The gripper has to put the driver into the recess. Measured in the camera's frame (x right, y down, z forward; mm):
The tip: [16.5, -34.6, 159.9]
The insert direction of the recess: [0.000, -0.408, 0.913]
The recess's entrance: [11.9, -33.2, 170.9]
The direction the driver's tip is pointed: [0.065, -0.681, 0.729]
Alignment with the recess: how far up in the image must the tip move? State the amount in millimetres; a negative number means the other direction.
-5.7

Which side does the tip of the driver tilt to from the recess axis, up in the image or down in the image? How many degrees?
Up, 19 degrees

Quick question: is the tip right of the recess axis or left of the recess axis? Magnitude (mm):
Right, 4.6 mm

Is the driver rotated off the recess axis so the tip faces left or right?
Right
